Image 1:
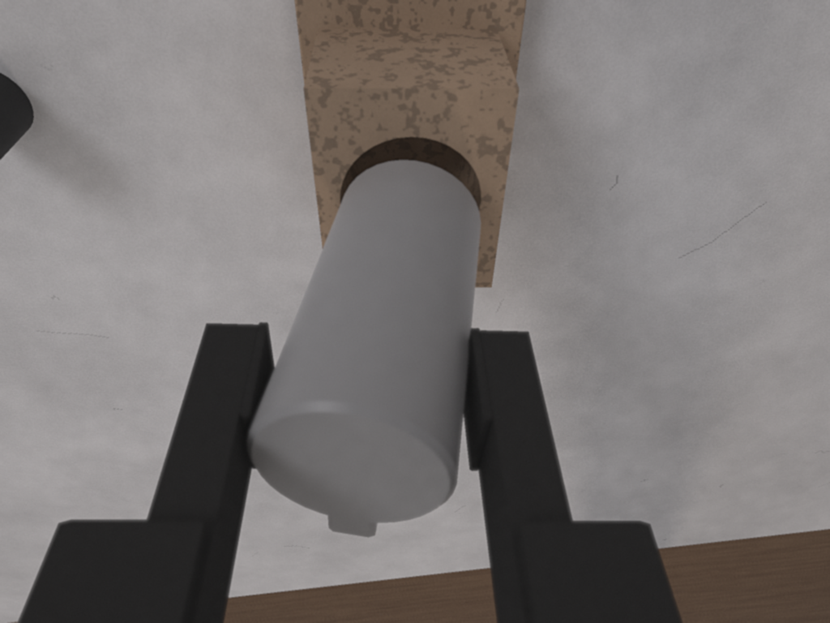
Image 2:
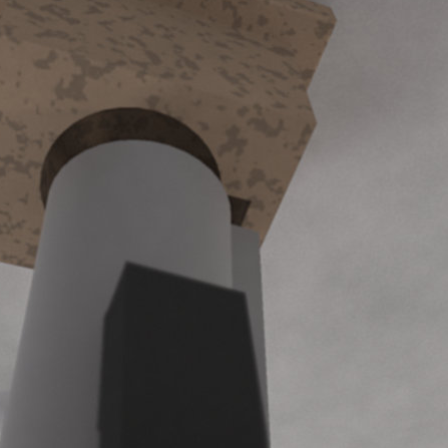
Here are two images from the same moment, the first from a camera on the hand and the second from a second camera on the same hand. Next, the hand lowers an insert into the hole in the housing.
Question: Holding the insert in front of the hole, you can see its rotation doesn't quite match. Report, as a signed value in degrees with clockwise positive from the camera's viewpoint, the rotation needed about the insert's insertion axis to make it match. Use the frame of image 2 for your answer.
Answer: -3 degrees
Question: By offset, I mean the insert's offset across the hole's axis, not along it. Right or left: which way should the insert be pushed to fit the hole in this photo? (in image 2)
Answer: It should be pushed to the left.
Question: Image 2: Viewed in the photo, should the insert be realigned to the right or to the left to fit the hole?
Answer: Left
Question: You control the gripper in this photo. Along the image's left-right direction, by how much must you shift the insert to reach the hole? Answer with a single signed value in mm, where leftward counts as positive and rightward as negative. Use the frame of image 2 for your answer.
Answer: +1.9 mm
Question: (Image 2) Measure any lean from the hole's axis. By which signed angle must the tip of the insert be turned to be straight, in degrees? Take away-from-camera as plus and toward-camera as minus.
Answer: +9°
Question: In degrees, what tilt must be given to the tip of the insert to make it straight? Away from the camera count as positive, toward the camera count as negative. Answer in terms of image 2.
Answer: +9°
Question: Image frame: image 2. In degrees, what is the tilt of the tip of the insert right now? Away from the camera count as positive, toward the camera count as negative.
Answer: -9°
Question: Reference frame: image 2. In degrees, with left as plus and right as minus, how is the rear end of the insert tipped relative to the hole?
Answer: +2°
